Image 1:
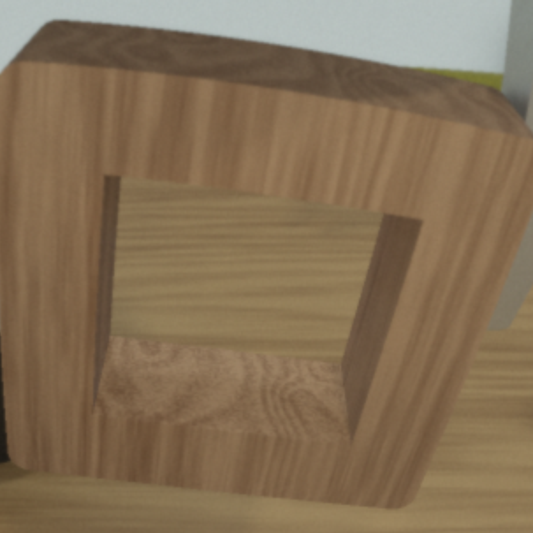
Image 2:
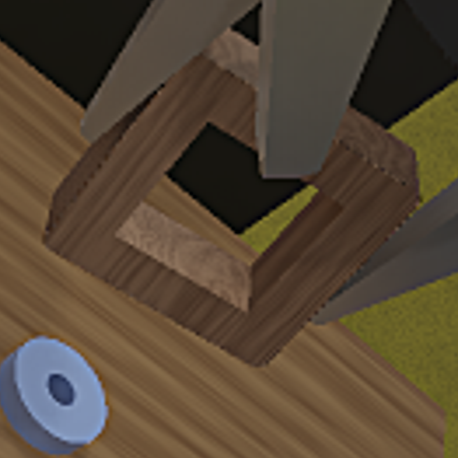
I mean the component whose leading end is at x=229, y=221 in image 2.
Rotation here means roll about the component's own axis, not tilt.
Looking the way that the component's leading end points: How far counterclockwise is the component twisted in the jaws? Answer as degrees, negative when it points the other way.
-9
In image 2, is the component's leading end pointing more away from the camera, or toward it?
toward
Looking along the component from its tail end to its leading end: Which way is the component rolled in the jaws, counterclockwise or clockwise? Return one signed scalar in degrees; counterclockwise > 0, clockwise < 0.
-9
